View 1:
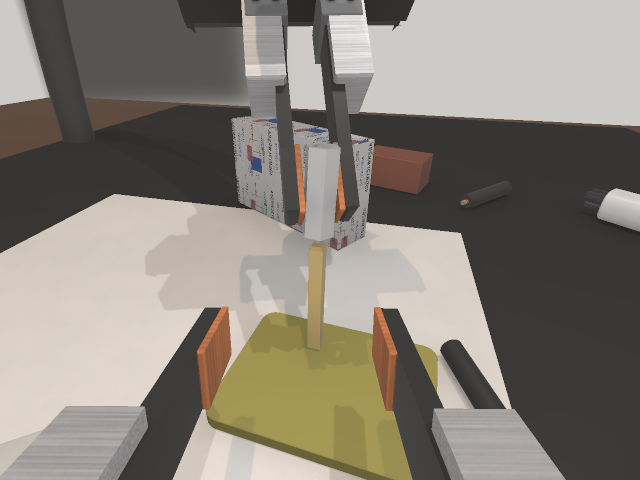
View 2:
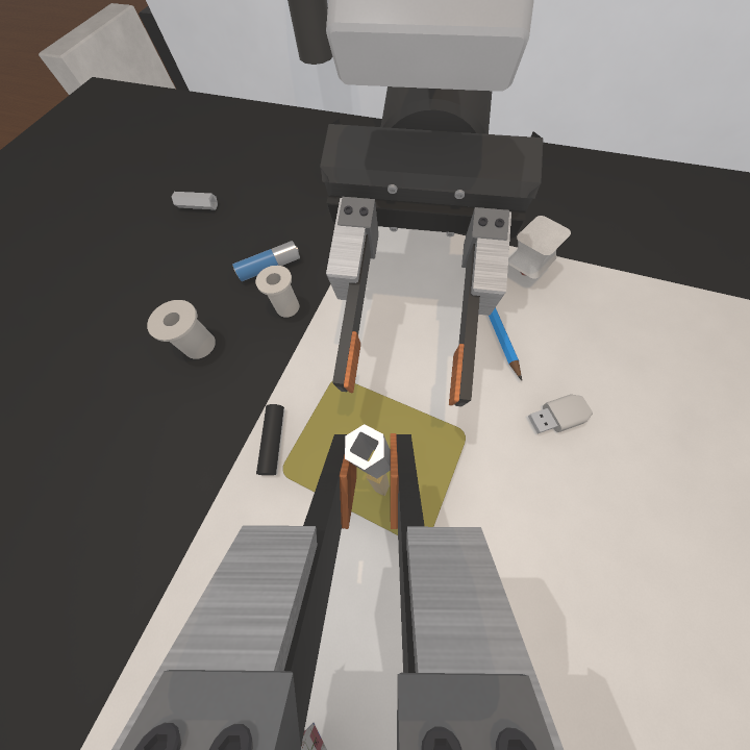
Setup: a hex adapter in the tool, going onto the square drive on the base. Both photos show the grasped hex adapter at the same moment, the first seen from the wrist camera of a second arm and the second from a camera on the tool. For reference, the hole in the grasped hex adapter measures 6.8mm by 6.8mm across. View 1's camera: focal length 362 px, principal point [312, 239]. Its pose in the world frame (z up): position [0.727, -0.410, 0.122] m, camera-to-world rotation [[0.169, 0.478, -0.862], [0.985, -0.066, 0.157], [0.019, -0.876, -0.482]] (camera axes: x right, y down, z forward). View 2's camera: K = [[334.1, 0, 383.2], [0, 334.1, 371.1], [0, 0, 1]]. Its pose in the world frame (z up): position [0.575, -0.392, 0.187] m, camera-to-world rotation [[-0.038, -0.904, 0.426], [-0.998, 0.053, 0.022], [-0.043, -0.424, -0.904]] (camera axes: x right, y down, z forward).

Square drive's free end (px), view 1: [317, 244]
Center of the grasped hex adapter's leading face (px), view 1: [317, 234]
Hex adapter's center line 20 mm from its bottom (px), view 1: [320, 187]
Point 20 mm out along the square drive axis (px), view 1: [319, 201]
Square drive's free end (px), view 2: [375, 473]
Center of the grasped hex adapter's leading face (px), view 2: [376, 461]
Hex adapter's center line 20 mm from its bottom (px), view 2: [370, 454]
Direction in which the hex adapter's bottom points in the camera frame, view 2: [0.09, 0.37, 0.92]
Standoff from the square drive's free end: 6.9 mm
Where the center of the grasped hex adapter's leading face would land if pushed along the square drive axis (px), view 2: [377, 464]
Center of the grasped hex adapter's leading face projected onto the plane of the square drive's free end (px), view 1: [317, 249]
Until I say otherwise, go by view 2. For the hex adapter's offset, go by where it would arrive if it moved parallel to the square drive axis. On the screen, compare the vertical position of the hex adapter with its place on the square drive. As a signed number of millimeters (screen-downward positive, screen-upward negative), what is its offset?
-3.6 mm
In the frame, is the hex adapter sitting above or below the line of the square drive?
Above
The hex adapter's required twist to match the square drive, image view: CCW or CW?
CCW
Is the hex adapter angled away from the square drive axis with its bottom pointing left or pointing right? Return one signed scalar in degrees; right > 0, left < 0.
2
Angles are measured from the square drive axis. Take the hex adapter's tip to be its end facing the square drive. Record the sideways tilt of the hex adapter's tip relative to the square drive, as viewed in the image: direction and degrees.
Right, 2°
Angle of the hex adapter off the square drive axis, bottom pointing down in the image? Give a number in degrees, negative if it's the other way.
-3
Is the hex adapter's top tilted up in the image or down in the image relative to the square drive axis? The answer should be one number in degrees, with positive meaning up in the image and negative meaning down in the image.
-3
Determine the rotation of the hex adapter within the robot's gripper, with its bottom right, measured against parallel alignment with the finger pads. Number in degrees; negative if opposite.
4
